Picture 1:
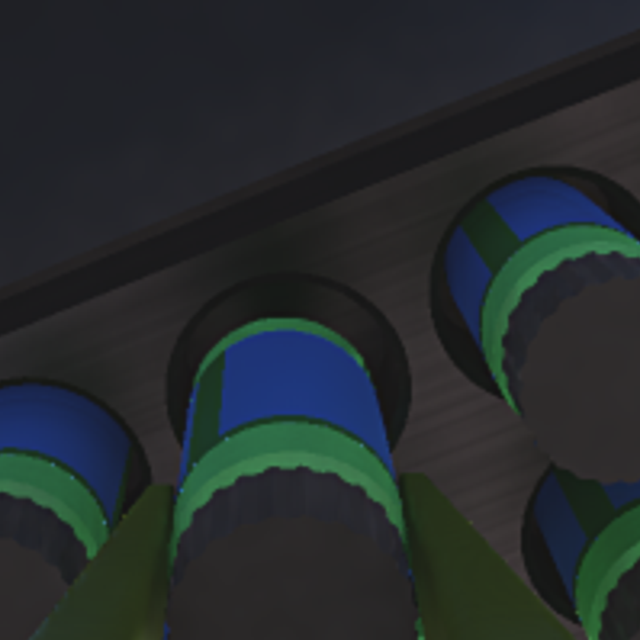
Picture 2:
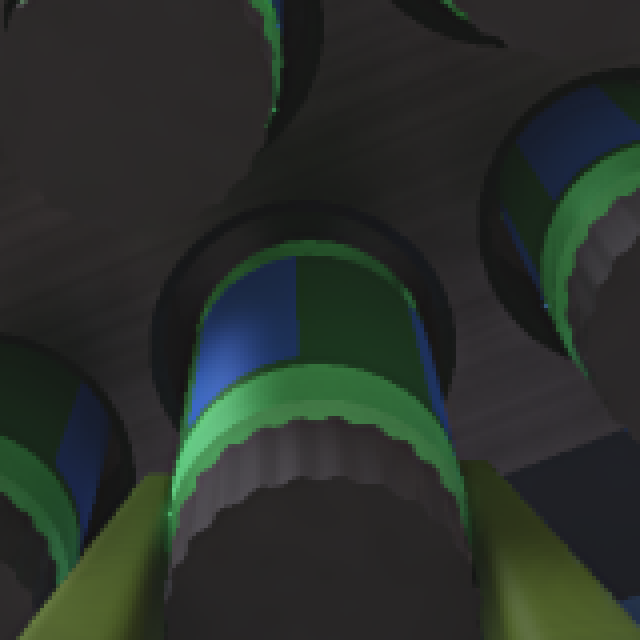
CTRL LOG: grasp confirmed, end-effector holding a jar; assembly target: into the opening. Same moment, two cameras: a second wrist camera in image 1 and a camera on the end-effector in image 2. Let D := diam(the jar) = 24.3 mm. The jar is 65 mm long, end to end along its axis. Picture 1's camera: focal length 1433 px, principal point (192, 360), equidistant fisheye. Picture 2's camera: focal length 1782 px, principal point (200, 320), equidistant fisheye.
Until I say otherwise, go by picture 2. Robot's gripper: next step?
It's lined up and straight, so slide it straight in.
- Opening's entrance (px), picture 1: (288, 392)
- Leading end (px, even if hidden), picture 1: (282, 402)
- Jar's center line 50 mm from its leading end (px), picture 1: (289, 562)
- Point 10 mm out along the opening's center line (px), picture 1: (290, 417)
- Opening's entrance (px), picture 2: (302, 350)
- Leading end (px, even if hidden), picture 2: (310, 346)
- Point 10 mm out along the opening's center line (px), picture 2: (303, 380)
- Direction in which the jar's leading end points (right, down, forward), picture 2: [0.04, -0.29, 0.96]
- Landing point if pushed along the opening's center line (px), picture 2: (310, 342)
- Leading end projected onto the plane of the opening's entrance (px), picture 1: (282, 398)
